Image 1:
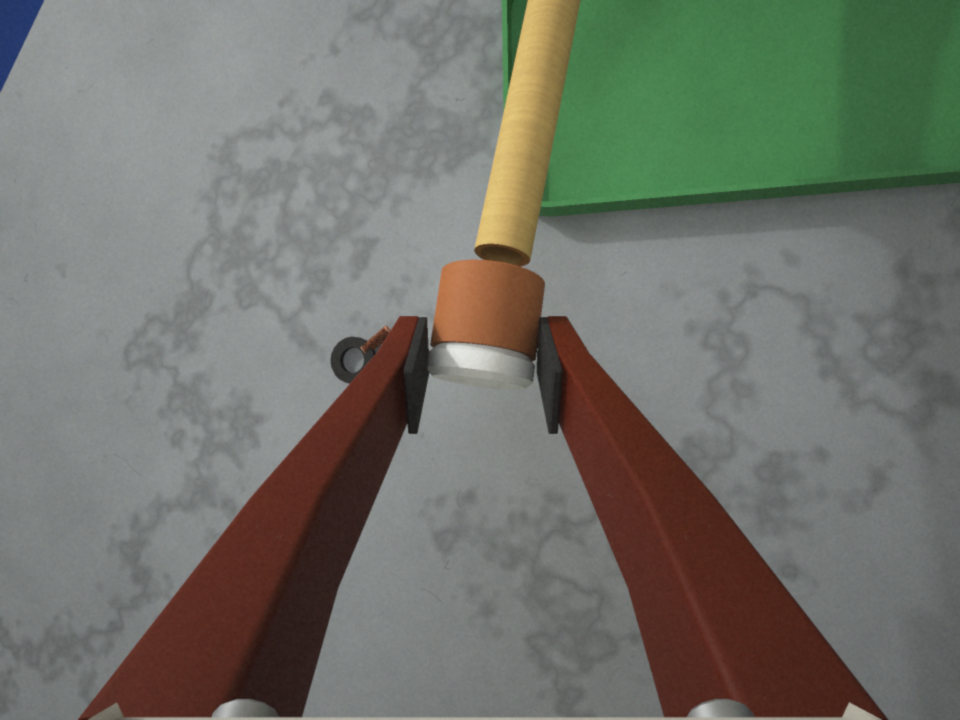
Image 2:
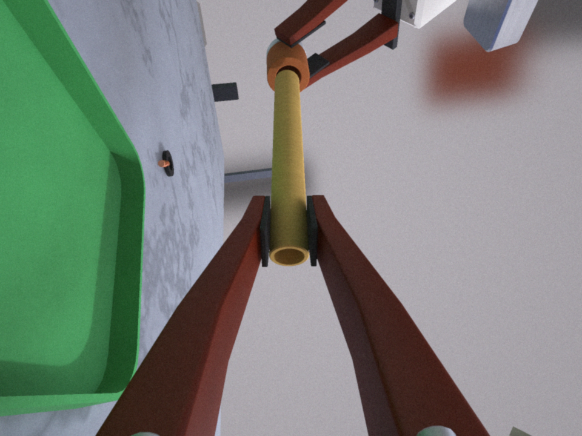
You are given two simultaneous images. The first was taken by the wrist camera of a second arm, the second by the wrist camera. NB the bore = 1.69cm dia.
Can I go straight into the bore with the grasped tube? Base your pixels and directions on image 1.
Not yet. Swing the grasped tube's tail end 4° left, pivoting on its leading end. Shift the grasped tube 1.6 mm left and 1.0 mm closer to the camera. Then guide it straight in.
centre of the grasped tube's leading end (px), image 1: (502,255)
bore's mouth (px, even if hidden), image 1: (493,277)
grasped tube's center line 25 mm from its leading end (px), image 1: (518,175)
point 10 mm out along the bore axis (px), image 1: (498,242)
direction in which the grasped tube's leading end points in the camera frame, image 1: [-0.20, 0.96, -0.18]
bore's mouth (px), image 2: (288,77)
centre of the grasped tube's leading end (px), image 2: (287,81)
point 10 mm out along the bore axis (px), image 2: (289,86)
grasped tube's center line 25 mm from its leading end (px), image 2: (287,103)
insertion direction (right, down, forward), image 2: [-0.06, -0.81, 0.58]
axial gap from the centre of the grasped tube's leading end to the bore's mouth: 6.8 mm
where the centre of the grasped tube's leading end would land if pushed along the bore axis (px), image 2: (286,75)
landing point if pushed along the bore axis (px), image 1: (498,279)
